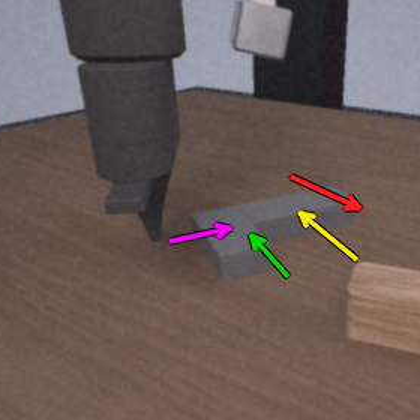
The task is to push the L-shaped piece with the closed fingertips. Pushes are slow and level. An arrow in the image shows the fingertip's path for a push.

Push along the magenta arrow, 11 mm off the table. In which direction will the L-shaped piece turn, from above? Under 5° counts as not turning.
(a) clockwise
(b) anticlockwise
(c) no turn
c
